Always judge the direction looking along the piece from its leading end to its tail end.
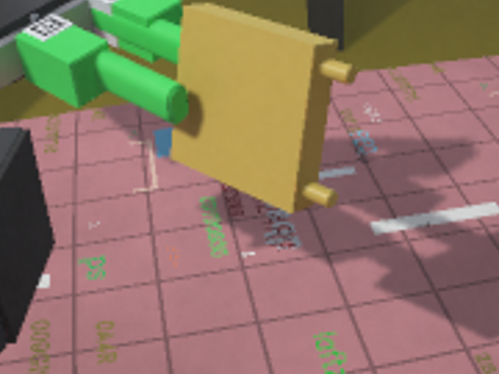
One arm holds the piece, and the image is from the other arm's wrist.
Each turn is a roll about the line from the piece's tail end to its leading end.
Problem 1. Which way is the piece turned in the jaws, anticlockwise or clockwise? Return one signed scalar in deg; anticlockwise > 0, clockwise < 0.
-20
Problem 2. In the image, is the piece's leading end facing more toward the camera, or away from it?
toward
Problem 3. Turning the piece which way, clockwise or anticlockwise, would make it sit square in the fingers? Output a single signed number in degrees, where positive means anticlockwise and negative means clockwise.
20
